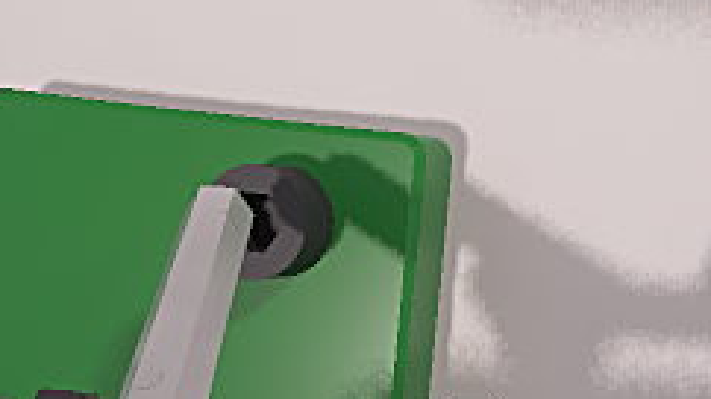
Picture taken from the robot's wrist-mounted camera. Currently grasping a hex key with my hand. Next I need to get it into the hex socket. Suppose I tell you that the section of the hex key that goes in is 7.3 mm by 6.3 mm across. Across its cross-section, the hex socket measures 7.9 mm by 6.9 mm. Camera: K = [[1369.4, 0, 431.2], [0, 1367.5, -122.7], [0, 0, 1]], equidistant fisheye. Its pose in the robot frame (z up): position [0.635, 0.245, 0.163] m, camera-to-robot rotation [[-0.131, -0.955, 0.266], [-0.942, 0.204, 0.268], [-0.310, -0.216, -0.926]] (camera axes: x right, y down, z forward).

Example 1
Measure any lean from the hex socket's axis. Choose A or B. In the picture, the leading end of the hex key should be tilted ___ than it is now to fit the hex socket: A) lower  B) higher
A
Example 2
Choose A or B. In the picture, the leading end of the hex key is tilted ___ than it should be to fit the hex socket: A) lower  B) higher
B
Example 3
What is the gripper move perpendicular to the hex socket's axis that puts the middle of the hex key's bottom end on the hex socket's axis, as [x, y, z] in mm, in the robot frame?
[-0.9, 2.8, 0.0]
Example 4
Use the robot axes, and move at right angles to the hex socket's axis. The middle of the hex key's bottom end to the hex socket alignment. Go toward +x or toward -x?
-x
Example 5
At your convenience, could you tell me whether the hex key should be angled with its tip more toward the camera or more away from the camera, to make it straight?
Toward
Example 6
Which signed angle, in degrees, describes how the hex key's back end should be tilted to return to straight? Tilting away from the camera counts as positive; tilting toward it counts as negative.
+17.4°
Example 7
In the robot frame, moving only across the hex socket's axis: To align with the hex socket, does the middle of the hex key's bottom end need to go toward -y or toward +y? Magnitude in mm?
2.8 mm +y
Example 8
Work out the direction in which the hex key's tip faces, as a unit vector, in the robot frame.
[0.46, 0.23, -0.86]
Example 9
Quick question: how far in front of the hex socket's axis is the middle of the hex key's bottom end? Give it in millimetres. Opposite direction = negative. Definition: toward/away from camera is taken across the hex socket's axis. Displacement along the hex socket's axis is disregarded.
2.7
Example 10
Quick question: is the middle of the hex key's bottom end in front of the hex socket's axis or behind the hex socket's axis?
in front
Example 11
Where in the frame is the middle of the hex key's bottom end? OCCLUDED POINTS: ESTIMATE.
x=219, y=212
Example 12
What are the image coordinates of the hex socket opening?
x=251, y=222
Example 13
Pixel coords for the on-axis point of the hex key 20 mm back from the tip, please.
x=190, y=306
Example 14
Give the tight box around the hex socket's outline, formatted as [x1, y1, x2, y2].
[222, 191, 281, 253]
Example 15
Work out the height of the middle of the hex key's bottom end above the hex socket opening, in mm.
13.3
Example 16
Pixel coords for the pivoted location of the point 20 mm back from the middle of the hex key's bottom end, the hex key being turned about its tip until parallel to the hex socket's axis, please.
x=121, y=212
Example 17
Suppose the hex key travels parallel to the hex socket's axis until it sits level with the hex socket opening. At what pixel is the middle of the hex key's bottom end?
x=272, y=211
